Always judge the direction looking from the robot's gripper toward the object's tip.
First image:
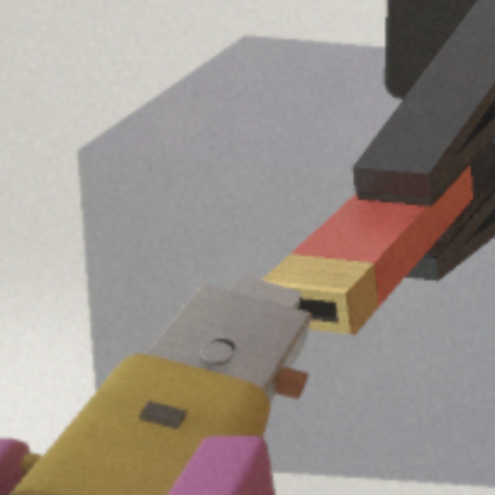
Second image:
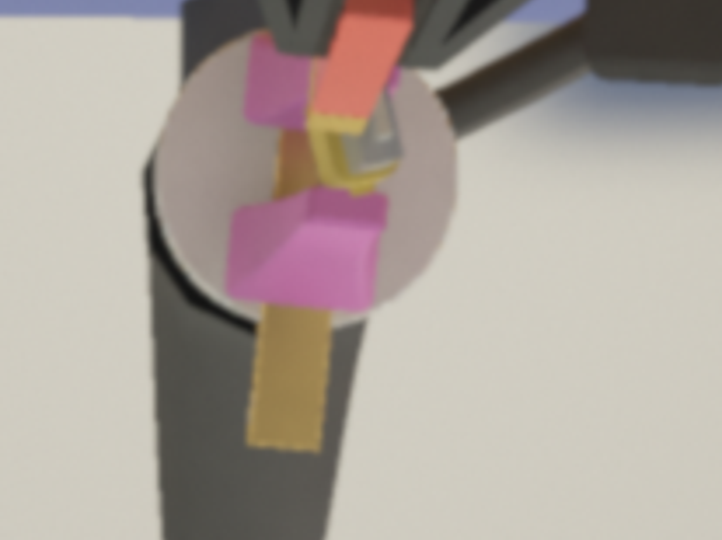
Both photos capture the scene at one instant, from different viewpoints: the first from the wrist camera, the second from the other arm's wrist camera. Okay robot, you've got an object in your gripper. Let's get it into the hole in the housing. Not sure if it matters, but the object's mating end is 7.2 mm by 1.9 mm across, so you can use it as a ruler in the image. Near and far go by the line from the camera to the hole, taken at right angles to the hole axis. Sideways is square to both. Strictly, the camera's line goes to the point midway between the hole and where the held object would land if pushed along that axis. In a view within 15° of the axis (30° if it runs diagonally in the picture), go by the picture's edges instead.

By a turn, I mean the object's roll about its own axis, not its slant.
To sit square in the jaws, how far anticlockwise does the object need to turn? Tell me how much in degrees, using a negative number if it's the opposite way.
+19
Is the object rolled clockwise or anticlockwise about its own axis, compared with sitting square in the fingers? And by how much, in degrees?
clockwise, 19°
